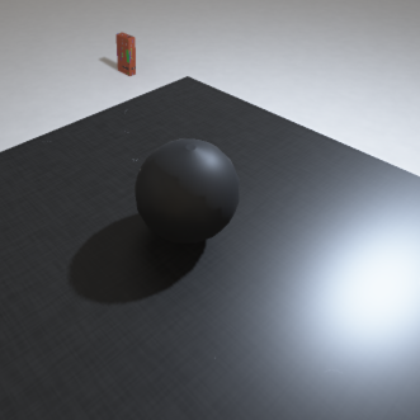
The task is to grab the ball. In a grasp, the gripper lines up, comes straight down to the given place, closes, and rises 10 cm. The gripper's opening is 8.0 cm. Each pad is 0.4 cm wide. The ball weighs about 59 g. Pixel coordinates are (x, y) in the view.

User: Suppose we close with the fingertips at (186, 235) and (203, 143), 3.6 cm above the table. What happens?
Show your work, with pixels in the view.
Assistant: Way in: clear.
The fingers overlap it by 2.2 cm from their tips.
Width at the pads: 5.4 cm
Once gripped, the pads press on it about 10° from head-on.
Weight: about 59 g
Center of mass: (186, 192), 0.5 cm horizontally from the middle of where it's gripped
The pads can hold that.
Answer: It's held firmly, and lifts cleanly.
